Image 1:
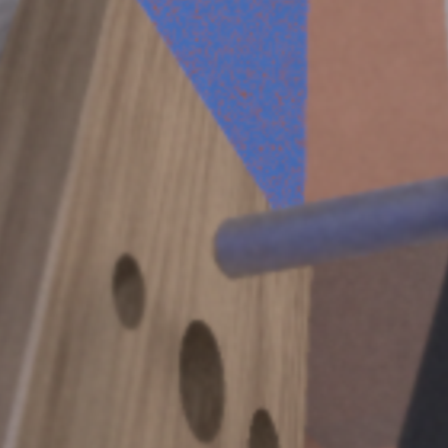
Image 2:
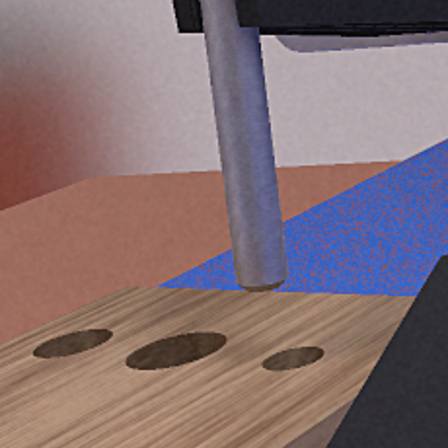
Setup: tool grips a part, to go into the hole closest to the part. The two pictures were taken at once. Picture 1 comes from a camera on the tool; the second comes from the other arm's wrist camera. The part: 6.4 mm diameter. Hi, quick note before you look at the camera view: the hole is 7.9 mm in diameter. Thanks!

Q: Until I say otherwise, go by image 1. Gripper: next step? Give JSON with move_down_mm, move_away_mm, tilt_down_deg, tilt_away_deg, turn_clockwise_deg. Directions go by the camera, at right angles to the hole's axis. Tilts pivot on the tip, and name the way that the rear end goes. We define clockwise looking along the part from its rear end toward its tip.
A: {"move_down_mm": 2.2, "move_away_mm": -1.6, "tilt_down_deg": -1, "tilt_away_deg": 4, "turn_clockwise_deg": 0}
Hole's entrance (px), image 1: (129, 291)
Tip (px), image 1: (221, 250)
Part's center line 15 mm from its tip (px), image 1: (348, 226)
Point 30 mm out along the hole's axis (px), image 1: (392, 237)
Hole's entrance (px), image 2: (293, 358)
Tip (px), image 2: (263, 287)
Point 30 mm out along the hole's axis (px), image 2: (248, 126)
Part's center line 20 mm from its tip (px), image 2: (243, 126)
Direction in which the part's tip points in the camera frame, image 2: [0.09, 0.98, 0.18]
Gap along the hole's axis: 10.4 mm
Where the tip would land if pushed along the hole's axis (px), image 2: (279, 366)
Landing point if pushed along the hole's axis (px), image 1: (133, 268)
